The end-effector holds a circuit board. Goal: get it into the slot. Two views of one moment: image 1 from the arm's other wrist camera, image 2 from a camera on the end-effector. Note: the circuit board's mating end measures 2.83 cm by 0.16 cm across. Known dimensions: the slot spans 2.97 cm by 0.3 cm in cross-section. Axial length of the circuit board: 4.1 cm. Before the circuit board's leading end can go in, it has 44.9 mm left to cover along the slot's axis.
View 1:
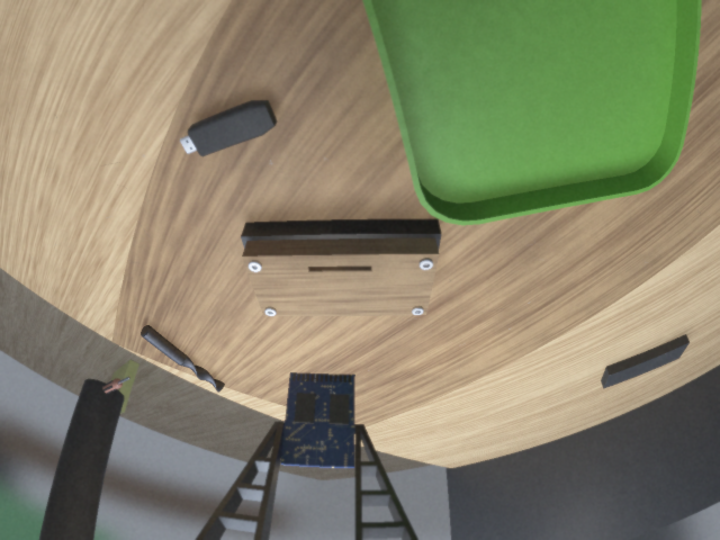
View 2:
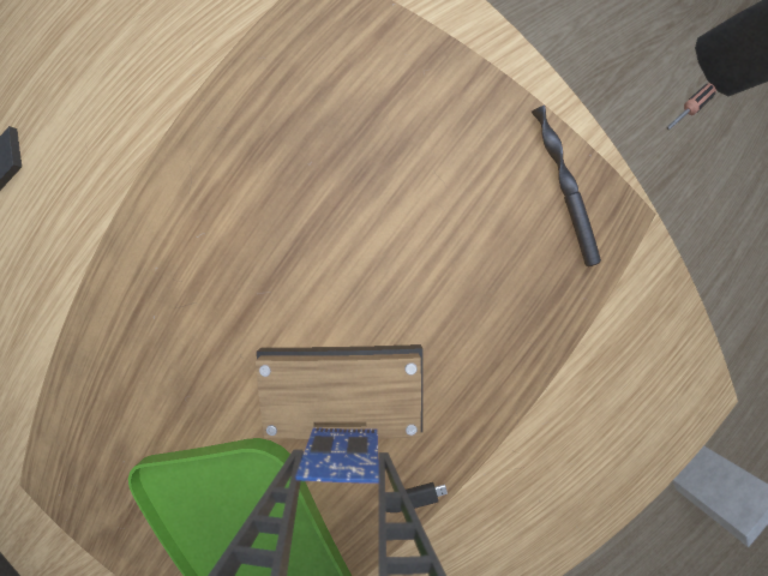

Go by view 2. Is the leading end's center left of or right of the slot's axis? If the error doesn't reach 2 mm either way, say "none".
right

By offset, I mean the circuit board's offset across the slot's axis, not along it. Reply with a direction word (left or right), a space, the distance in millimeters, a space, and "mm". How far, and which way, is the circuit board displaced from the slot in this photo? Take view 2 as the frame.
right 3 mm

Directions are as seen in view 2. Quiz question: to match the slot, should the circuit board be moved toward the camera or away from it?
Away from it

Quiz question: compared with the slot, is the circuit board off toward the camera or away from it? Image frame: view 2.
Toward it
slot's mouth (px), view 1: [340, 269]
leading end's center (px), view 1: [322, 374]
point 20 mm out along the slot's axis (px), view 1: [338, 303]
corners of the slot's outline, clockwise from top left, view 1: [308, 267], [372, 266], [372, 270], [309, 271]
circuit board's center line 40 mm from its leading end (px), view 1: [317, 464]
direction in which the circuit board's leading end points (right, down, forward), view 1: [0.01, -0.73, 0.69]
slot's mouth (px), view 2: [339, 425]
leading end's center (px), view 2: [345, 430]
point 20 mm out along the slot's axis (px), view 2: [336, 441]
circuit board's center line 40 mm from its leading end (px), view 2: [337, 479]
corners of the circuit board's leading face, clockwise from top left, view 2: [313, 427], [377, 429], [377, 432], [313, 430]
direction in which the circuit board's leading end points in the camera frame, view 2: [-0.01, -0.06, 1.00]
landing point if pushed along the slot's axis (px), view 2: [350, 395]
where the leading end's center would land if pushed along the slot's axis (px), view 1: [328, 293]

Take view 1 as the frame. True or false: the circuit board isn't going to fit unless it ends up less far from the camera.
True

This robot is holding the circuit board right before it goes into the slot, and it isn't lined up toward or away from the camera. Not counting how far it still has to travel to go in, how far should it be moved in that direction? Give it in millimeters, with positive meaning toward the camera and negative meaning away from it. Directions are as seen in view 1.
+19 mm

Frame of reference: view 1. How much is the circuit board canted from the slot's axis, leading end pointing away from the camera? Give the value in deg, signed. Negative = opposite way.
0
